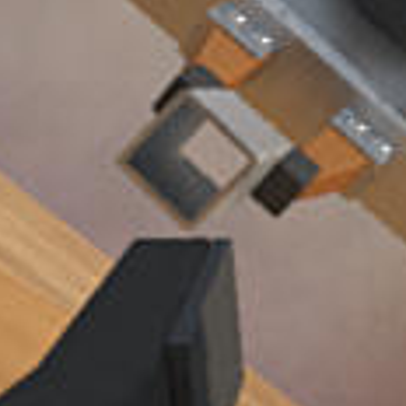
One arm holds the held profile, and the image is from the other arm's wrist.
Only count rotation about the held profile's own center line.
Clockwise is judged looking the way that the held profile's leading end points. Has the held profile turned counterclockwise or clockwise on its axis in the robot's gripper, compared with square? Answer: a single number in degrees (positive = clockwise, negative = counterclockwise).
-3

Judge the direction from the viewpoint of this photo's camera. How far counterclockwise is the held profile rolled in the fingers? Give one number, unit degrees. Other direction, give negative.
-3

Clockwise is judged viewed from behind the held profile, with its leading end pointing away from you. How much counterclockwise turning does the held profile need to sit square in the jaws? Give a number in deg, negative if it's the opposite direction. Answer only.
-3

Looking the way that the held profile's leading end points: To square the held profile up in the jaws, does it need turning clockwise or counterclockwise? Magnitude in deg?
Clockwise, 3°
